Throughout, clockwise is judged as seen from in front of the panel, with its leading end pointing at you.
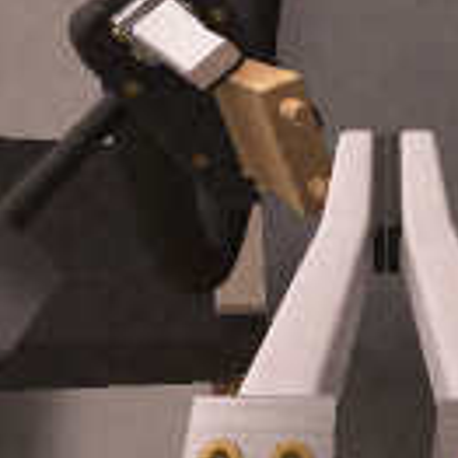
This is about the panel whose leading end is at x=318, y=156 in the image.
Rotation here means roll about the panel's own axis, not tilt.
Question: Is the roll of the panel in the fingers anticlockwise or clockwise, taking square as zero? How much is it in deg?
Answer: clockwise, 20 deg
